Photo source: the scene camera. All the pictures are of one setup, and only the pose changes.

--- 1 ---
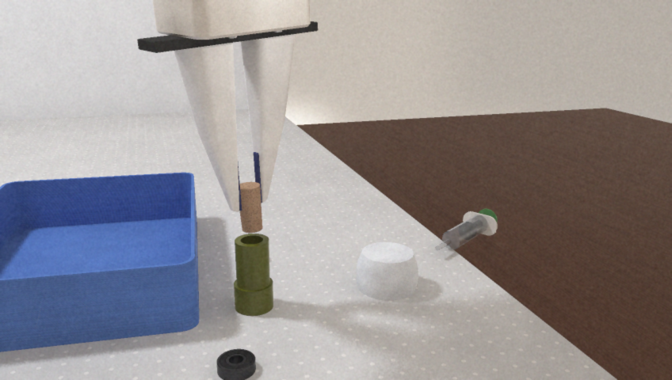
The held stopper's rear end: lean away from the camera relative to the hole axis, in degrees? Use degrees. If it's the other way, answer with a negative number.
-1
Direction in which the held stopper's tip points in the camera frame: [0.04, 0.94, 0.33]

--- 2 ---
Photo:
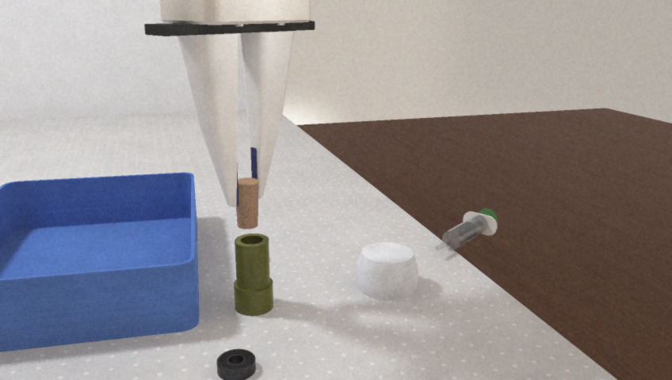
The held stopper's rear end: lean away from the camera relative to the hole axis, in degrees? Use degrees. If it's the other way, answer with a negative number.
-2
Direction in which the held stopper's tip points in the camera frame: [-0.02, 0.94, 0.34]

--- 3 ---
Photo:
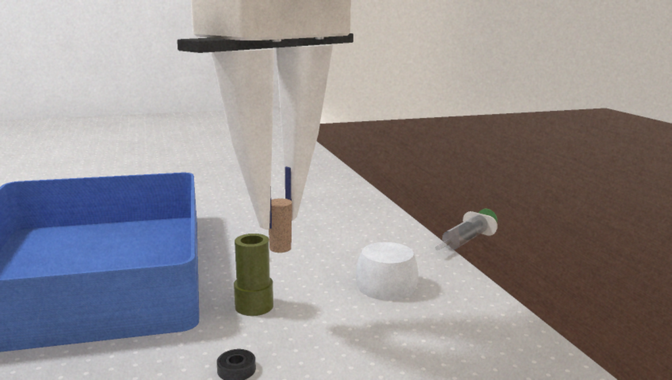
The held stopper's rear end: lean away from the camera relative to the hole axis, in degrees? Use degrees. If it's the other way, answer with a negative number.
0
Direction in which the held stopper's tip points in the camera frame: [-0.01, 0.95, 0.31]

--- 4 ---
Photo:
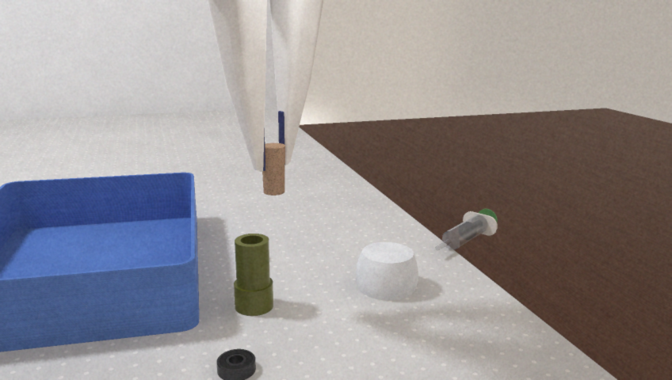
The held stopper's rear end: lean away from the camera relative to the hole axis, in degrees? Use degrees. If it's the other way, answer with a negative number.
0
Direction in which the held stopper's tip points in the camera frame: [-0.01, 0.95, 0.31]

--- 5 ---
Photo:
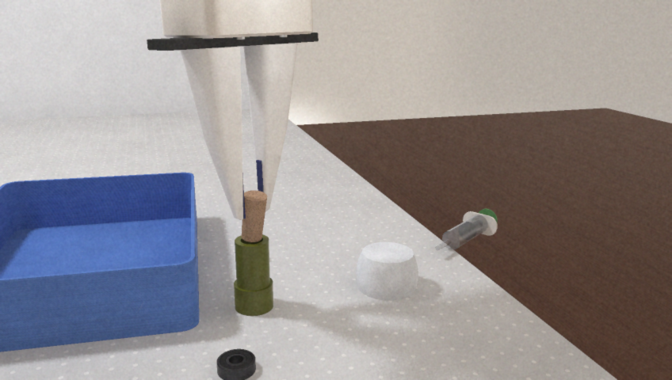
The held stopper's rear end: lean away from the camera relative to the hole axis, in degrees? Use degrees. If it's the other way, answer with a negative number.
-8
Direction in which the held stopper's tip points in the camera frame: [-0.14, 0.90, 0.42]

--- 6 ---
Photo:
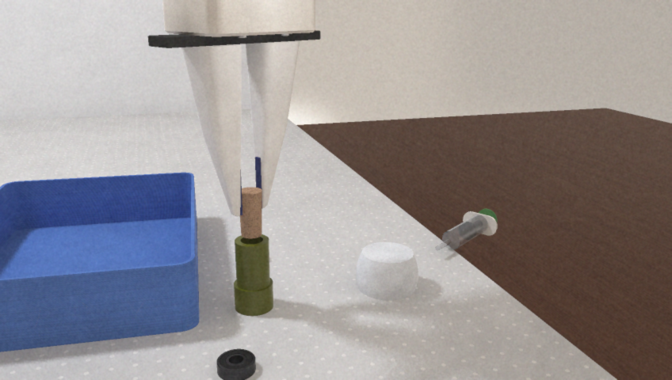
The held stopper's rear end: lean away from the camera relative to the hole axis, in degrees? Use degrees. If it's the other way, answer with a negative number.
0
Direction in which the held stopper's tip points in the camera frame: [-0.01, 0.95, 0.31]

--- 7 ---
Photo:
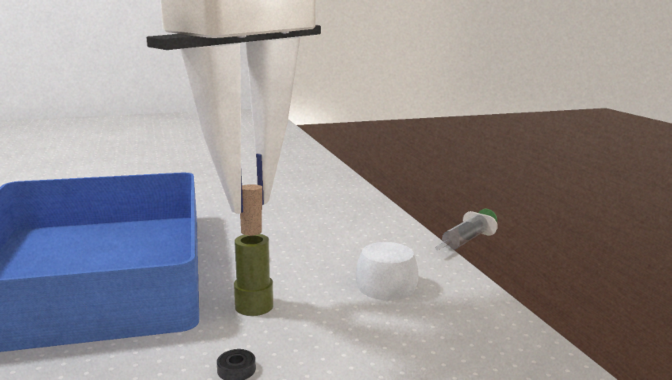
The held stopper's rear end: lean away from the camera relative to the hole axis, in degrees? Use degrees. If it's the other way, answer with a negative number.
4
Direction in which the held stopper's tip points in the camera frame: [-0.02, 0.97, 0.24]

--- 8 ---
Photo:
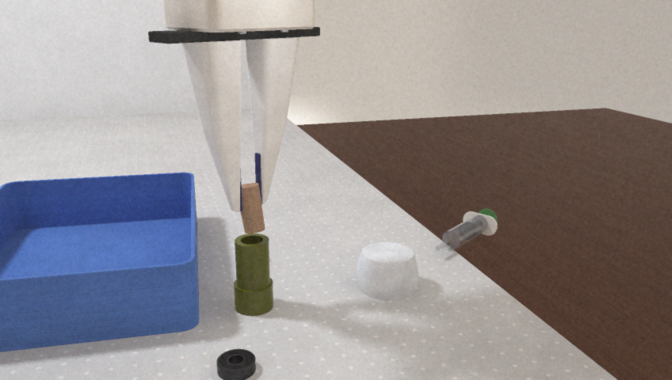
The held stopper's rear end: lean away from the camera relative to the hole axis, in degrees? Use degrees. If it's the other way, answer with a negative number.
7
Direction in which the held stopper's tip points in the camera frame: [0.14, 0.97, 0.21]
